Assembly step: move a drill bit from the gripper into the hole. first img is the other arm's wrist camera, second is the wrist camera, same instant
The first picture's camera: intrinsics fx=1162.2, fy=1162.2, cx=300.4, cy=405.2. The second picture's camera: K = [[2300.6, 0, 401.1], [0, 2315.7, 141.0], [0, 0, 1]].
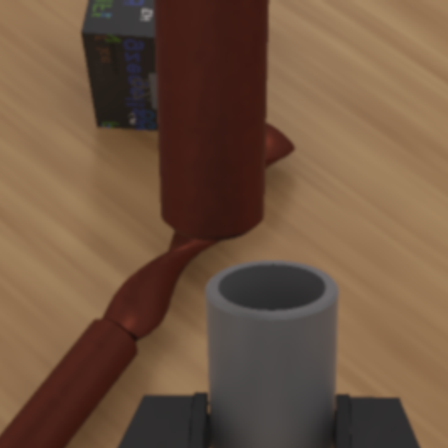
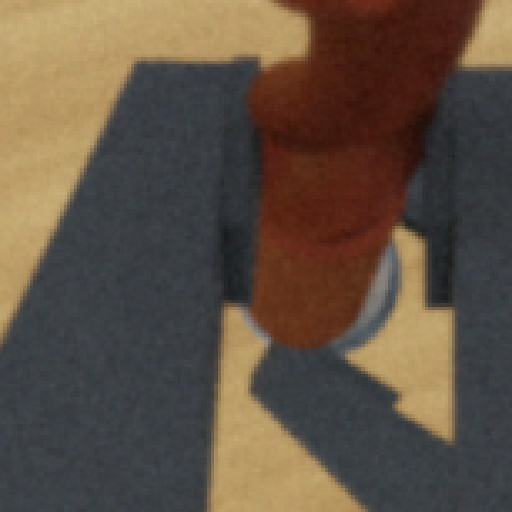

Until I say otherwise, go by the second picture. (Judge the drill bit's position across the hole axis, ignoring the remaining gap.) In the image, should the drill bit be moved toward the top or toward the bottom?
Top
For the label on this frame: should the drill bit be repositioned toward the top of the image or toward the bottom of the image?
Top
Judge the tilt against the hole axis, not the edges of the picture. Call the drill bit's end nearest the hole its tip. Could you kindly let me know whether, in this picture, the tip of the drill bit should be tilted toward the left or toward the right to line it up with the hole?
The tip should be tilted toward the right.
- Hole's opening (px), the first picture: (272, 286)
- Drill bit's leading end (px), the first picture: (212, 222)
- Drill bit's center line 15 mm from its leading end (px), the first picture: (212, 97)
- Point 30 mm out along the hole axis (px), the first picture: (271, 39)
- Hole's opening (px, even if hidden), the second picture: (311, 226)
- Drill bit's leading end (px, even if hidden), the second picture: (304, 287)
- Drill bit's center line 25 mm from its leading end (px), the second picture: (313, 245)
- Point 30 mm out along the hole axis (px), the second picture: (304, 169)
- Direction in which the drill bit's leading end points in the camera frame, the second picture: [-0.07, 0.20, 0.98]
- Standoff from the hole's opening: 9.7 mm
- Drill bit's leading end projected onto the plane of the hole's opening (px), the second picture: (306, 301)
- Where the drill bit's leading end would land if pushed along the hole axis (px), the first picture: (215, 298)
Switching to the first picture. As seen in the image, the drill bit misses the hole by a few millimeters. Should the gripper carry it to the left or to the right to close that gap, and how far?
To the right, 7.0 mm
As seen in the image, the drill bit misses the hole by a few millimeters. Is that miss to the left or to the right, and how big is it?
To the left, 7.0 mm
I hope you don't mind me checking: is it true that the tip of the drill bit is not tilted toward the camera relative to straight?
Yes
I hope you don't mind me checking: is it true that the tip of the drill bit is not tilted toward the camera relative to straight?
Yes
